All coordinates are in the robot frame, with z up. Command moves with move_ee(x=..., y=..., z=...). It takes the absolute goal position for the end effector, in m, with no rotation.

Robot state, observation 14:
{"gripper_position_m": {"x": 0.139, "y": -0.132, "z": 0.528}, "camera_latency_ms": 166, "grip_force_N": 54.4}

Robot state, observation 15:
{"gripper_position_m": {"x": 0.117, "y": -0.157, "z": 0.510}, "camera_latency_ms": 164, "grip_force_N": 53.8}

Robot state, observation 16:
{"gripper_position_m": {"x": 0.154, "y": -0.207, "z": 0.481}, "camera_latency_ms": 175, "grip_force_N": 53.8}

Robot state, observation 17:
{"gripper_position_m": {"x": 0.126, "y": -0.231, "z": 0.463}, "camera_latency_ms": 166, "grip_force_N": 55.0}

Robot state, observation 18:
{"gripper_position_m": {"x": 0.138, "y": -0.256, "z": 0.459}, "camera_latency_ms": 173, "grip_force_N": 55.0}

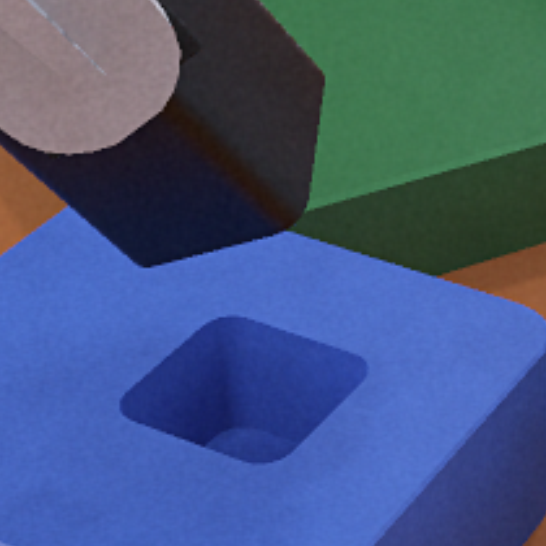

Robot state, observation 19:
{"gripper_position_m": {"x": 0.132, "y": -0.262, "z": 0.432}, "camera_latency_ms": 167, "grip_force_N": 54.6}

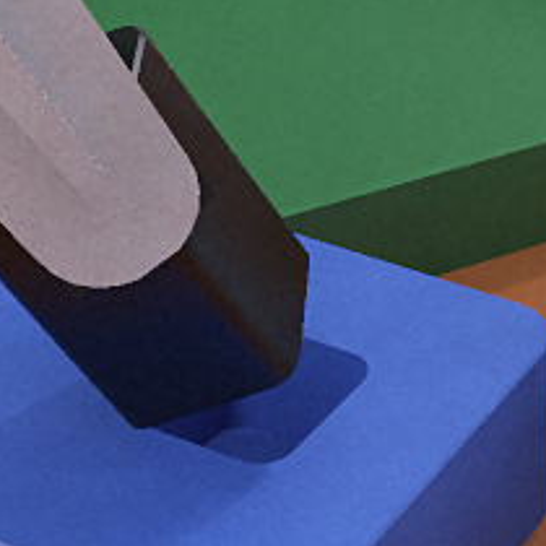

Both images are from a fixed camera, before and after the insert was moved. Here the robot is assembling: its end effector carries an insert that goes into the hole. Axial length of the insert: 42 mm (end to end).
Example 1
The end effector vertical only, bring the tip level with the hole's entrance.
move_ee(x=0.132, y=-0.262, z=0.425)
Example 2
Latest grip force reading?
54.6 N
